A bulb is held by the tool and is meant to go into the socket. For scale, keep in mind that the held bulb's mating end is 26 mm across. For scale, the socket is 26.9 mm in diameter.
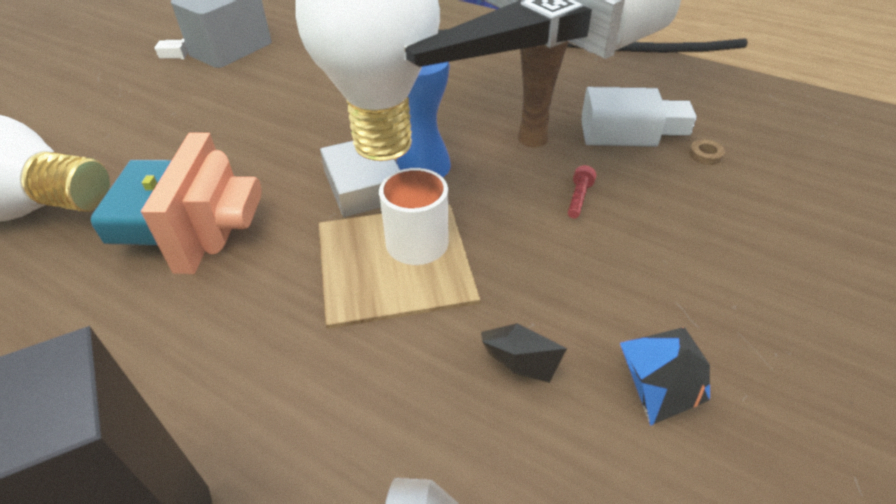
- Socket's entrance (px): (413, 188)
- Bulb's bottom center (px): (383, 145)
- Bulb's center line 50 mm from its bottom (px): (371, 35)
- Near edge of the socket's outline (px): (415, 208)
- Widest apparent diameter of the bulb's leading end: 53 px
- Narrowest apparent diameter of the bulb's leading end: 31 px
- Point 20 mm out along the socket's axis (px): (410, 151)
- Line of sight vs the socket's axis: 51°
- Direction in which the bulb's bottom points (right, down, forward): [0.01, 0.70, 0.71]
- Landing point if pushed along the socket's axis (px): (385, 168)
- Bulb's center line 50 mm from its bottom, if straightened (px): (371, 35)
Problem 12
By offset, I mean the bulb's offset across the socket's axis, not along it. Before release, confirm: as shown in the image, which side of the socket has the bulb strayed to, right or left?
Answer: Left
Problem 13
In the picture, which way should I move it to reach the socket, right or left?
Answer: right
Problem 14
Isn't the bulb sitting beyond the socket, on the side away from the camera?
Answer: Yes
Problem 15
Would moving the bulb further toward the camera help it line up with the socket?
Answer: Yes
